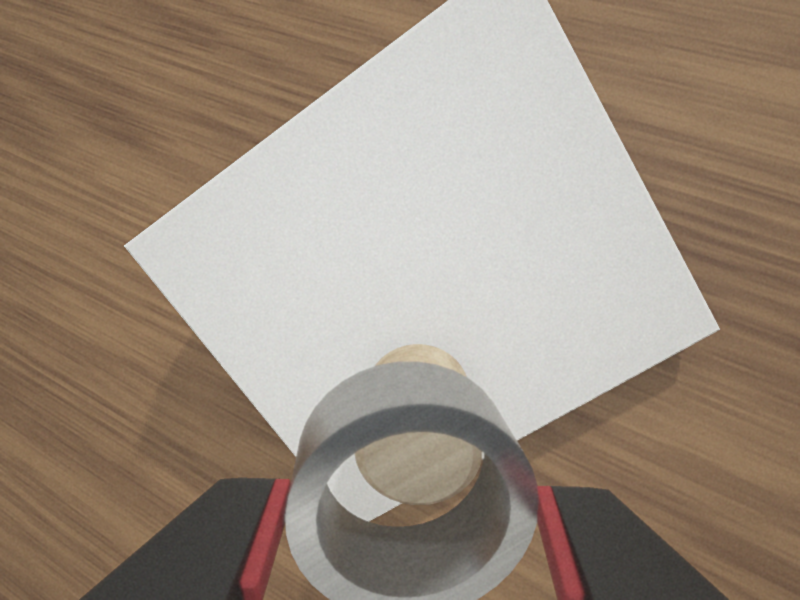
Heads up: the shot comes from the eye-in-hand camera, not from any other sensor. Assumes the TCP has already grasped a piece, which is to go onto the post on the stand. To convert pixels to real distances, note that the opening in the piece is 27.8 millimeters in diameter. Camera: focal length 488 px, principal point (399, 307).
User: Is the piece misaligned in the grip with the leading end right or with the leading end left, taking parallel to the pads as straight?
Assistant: Left
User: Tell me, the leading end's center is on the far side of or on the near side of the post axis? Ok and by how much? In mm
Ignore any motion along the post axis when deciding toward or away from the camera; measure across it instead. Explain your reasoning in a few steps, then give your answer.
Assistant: Leading end at (404, 458), post at (418, 456)
Gap along the axis ≈ 3.4 mm
Pushed straight on, it lands at (404, 447)
Its miss has a component of 8.6 px to the near side
Scale that way ≈ 4.94 px/mm
Offset = 8.6 / 4.94 = 1.7 mm
Answer: Near side, 1.7 mm
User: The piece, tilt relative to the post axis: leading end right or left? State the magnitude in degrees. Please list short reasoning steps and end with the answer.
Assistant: Leading end at (404, 458)
10 mm back along its center line: (411, 496)
If it were straight, that would be at (402, 496)
The difference has a component of 8.4 px right
At about 6.61 px/mm, that's 8.4 / 6.61 = 1.3 mm
Its tail end leans asin(1.3 / 10) = 7° that way, so its leading end points left
Answer: Left, 7°
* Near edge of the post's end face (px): (419, 407)
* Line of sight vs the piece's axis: 34°
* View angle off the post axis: 33°
